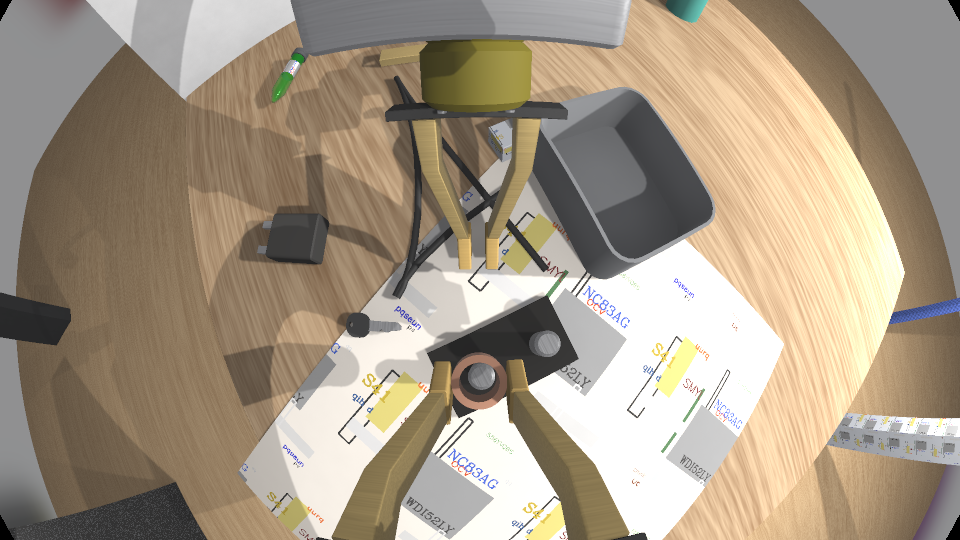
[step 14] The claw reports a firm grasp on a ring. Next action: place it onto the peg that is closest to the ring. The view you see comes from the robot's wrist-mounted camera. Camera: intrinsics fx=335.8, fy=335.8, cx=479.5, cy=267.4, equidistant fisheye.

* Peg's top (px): (481, 376)
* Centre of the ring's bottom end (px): (478, 377)
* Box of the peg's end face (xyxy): [471, 366, 491, 387]
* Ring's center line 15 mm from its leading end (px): (479, 381)
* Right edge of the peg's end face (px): (491, 376)
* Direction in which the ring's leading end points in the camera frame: [-0.03, 0.18, 0.98]
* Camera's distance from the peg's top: 20.5 cm
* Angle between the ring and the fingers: 28.7°
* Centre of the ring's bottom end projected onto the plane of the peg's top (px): (478, 374)
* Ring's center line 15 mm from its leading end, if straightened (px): (477, 380)
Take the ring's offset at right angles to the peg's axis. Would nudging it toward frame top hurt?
Yes
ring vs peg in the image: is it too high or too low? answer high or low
high
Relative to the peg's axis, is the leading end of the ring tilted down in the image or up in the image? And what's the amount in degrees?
Up, 1.8°
